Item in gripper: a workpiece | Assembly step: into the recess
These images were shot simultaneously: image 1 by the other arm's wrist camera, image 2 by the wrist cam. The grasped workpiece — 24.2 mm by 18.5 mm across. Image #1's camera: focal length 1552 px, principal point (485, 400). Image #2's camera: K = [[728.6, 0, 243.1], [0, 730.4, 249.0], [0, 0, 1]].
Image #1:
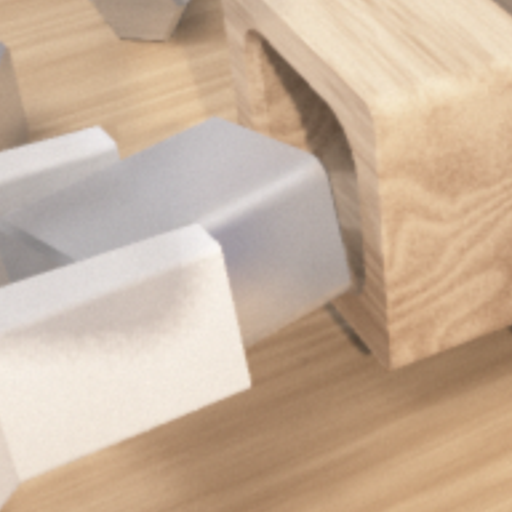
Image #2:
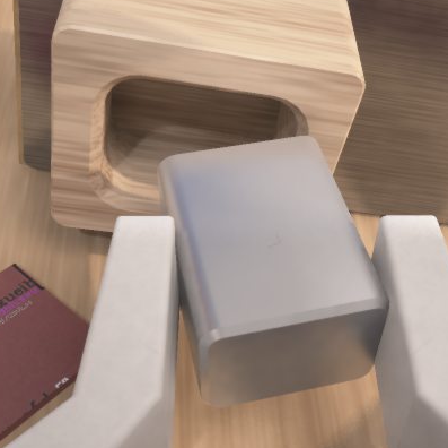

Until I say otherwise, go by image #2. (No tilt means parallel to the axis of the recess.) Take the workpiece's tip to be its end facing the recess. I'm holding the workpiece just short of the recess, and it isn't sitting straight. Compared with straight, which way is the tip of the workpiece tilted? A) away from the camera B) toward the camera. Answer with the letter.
B
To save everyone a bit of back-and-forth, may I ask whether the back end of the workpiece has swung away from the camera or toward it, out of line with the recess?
Away
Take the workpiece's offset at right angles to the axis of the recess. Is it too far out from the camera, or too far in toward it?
Too far out from the camera, 1.0 mm.
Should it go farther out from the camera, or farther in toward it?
Farther in toward the camera, 1.0 mm.
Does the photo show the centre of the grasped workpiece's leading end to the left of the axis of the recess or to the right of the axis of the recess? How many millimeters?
6.5 mm right
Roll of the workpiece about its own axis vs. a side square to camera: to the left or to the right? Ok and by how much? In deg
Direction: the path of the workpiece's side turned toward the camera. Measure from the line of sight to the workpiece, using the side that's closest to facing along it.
14 degrees right
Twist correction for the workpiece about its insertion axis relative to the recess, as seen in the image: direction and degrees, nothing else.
clockwise 10°
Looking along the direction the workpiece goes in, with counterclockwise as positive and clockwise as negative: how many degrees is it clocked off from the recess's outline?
10°
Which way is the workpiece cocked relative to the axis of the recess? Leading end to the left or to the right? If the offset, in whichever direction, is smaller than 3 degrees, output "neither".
Left
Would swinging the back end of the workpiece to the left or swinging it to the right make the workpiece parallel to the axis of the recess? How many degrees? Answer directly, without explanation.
13 degrees left
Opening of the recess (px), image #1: (302, 162)
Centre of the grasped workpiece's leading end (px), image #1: (284, 200)
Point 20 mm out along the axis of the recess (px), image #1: (152, 210)
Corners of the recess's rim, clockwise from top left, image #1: (244, 26), (348, 135), (362, 300), (264, 184)
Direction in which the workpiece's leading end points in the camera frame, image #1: [0.73, -0.47, 0.50]
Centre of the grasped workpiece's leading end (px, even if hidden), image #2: (237, 186)
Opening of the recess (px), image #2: (195, 157)
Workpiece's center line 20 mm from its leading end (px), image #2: (271, 288)
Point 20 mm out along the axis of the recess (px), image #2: (191, 251)
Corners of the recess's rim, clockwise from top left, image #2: (105, 79), (306, 110), (271, 222), (97, 200)
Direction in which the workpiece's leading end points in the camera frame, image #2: [-0.24, -0.75, 0.62]
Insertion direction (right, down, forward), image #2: [-0.02, -0.73, 0.68]
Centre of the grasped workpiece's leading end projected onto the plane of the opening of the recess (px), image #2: (236, 163)
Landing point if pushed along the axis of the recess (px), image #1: (325, 187)
